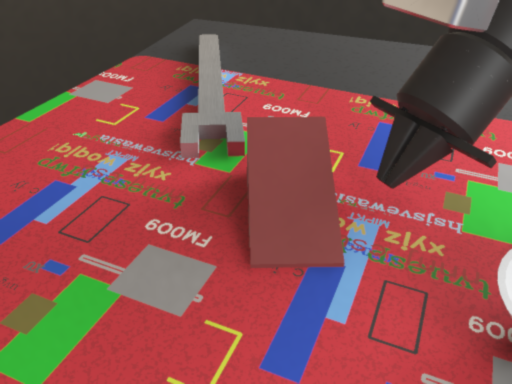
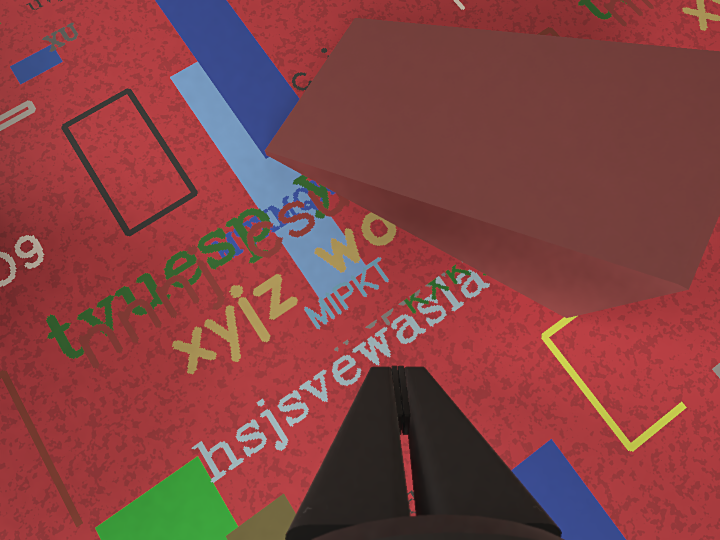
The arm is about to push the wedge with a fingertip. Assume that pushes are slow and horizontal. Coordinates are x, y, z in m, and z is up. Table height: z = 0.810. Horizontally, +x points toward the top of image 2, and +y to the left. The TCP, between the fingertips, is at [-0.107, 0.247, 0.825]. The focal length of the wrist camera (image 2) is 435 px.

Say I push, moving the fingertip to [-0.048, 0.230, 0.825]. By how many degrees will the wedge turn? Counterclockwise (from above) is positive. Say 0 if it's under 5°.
-16
